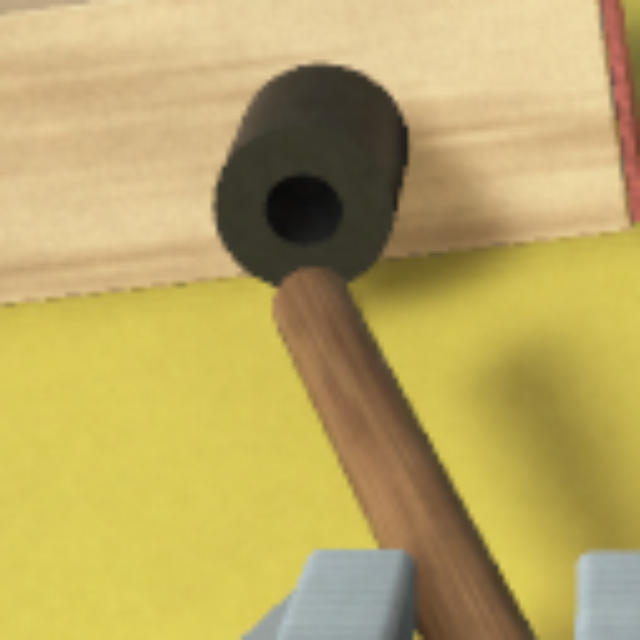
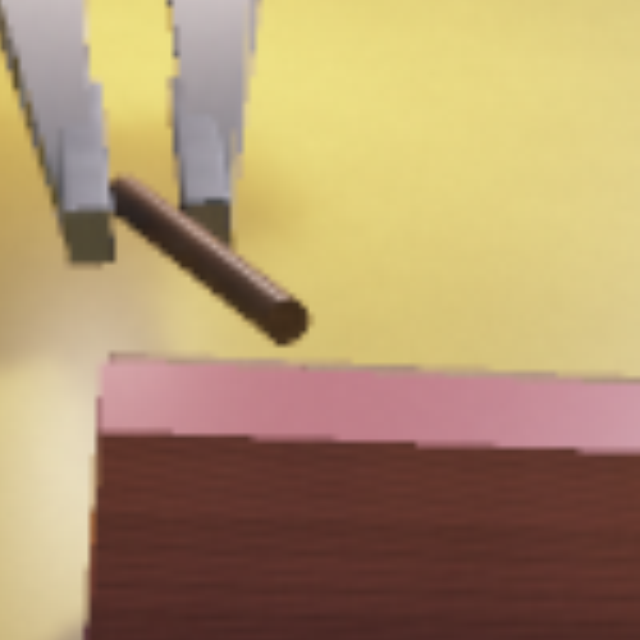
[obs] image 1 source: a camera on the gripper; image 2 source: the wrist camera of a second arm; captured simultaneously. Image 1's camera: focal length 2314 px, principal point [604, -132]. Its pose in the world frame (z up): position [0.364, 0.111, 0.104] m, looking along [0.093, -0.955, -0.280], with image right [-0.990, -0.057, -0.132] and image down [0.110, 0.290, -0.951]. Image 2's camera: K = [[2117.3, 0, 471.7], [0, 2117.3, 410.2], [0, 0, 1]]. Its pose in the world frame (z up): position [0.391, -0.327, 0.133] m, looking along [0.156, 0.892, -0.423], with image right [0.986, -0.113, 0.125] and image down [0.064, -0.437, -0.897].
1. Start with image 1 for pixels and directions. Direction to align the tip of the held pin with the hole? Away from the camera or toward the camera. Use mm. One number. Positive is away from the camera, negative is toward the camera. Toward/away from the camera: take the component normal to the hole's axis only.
5.2
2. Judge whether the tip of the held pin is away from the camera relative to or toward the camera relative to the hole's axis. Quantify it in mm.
Toward, 5.2 mm
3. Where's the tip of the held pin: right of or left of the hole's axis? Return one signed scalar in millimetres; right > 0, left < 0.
2.9
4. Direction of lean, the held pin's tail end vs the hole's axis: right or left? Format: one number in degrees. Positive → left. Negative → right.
-20
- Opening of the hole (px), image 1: [303, 210]
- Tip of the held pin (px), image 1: [310, 303]
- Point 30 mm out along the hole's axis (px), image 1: [255, 363]
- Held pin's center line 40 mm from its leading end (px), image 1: [444, 571]
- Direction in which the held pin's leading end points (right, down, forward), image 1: [-0.34, -0.29, 0.89]
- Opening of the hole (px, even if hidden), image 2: [342, 437]
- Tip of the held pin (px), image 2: [287, 322]
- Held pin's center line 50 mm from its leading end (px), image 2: [148, 214]
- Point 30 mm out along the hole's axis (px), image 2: [318, 339]
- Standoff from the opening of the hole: 27.3 mm
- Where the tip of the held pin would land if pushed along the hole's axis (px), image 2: [306, 410]
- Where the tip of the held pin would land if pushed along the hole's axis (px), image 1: [347, 170]
